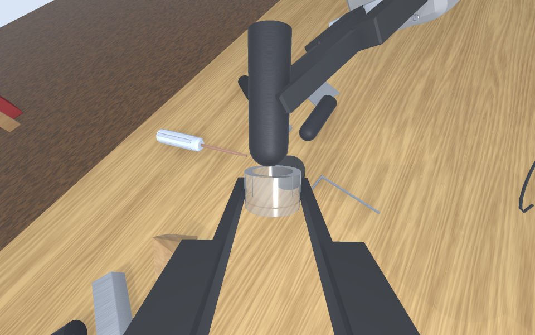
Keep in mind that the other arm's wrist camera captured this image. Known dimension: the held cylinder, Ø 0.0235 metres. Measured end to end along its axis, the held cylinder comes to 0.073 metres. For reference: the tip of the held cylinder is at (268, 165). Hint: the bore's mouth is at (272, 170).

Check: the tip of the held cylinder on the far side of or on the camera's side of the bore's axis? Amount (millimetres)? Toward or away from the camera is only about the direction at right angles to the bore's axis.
Unclear from this view: probably between 14 mm to the camera's side and 1 mm to the camera's side. A closer look or another angle would help.
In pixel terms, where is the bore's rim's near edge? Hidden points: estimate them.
(272, 175)
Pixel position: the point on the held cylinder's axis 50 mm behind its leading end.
(269, 77)
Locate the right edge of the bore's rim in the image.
(293, 170)
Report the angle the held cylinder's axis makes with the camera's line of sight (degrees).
78 degrees
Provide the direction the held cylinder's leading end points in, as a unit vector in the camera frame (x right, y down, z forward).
[-0.01, 0.97, 0.22]
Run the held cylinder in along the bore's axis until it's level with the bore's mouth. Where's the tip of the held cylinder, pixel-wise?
(268, 173)
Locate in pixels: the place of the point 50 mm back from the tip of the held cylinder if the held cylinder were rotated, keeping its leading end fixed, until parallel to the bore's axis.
(268, 78)
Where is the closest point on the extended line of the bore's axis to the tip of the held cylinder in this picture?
(272, 163)
